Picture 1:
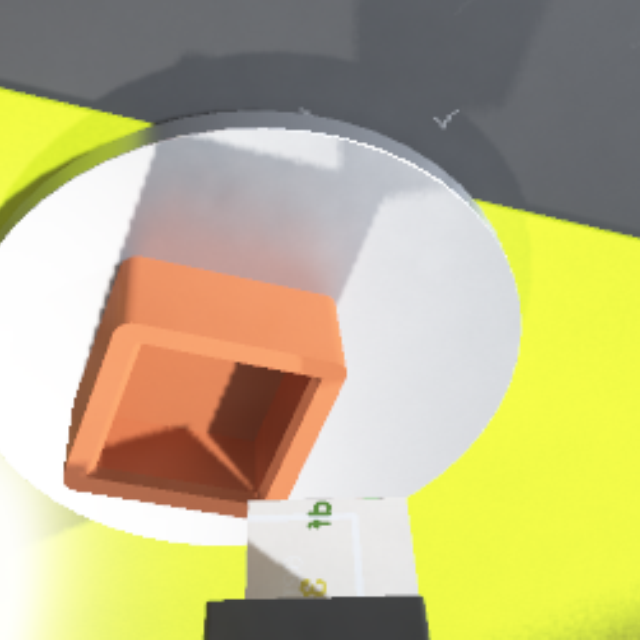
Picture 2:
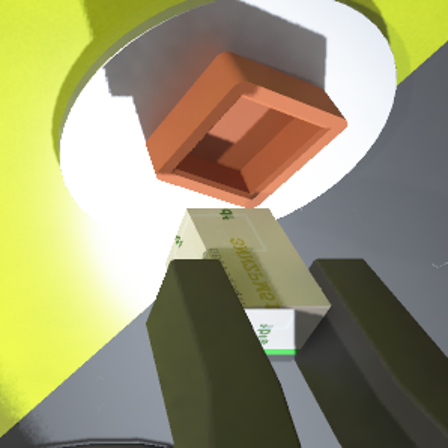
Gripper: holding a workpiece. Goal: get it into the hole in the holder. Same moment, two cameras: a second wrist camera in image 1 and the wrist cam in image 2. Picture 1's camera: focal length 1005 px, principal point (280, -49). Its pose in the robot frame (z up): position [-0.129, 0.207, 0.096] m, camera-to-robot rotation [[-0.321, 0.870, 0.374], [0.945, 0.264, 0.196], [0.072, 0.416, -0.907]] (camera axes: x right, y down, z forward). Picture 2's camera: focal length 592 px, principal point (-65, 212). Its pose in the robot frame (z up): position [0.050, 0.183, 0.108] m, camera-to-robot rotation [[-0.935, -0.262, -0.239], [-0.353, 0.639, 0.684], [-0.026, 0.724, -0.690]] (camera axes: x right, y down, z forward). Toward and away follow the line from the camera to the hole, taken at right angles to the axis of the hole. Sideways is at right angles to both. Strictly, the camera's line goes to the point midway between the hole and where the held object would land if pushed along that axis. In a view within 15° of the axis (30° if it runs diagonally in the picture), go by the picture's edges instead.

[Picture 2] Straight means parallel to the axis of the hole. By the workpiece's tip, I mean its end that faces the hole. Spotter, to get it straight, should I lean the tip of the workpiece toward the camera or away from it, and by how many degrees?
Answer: Toward the camera, 2°
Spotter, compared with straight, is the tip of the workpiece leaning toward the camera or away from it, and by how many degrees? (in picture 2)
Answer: Away from the camera, 2°
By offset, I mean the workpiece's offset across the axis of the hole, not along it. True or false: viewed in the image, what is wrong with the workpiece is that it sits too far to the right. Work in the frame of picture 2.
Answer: False
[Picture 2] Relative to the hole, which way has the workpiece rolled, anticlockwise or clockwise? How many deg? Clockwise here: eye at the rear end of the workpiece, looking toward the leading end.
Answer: 21° anticlockwise
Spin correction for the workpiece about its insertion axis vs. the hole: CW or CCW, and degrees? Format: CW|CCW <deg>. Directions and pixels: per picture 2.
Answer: CW 21
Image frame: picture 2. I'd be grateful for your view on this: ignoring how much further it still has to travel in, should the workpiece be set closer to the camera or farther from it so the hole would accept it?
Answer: closer
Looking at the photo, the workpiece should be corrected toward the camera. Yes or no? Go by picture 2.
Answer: Yes
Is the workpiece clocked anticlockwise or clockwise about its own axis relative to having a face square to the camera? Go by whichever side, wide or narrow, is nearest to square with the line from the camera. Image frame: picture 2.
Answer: Clockwise
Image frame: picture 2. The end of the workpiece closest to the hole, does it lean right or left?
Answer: It leans left.
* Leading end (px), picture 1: (328, 550)
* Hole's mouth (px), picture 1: (202, 428)
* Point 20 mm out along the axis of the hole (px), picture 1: (202, 604)
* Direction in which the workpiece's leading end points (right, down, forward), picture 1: [0.00, -0.39, 0.92]
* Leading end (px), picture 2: (213, 236)
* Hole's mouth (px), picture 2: (247, 151)
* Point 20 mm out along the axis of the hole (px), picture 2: (284, 223)
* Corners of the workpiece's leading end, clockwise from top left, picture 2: (185, 207), (268, 206), (239, 262), (164, 263)
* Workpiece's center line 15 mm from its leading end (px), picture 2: (242, 292)
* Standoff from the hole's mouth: 11.7 mm
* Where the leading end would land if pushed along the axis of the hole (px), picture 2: (197, 196)
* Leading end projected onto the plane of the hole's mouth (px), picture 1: (316, 454)
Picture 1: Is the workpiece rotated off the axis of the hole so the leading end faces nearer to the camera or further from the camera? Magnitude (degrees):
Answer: 2° further
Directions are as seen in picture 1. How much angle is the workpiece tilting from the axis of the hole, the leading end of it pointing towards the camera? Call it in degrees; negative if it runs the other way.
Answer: -2
